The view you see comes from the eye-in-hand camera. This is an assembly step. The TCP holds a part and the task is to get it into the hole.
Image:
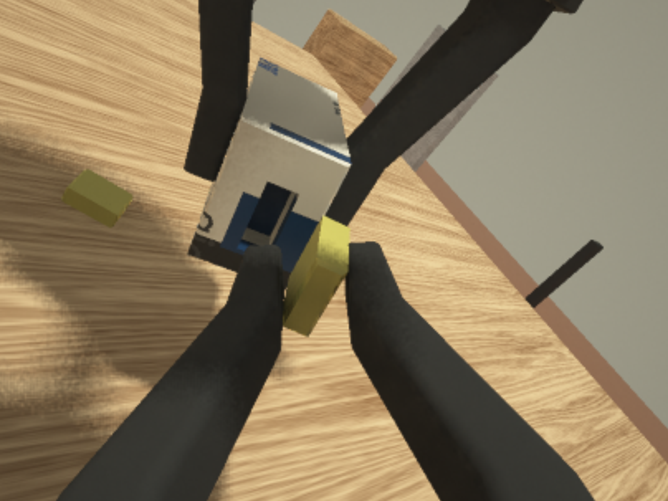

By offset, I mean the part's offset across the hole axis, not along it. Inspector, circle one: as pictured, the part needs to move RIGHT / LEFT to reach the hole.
Left

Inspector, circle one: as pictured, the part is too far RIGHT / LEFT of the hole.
Right

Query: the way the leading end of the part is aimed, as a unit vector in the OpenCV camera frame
[0.06, -0.49, 0.87]

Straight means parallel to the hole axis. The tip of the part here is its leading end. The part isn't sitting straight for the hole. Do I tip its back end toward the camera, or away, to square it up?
Away

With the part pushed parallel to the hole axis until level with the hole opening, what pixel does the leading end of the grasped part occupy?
(318, 240)

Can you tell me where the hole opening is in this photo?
(267, 222)

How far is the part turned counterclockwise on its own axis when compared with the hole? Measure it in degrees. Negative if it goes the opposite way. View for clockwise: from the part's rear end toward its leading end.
-0.9

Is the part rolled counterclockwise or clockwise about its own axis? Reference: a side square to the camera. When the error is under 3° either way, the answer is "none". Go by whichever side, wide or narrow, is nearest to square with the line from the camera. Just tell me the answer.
clockwise

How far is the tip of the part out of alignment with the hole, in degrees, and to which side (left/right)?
5.8 degrees, right

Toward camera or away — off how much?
4.6 mm away from the camera.

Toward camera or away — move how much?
4.6 mm toward the camera.

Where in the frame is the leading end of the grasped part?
(319, 251)

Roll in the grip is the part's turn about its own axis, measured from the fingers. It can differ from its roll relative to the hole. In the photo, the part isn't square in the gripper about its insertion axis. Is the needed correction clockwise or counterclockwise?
Counterclockwise

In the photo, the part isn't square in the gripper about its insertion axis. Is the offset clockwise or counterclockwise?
Clockwise

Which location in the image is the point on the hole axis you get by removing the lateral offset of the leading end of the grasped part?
(266, 232)

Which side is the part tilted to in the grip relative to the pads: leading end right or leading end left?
right

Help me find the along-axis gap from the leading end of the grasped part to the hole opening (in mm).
5.2
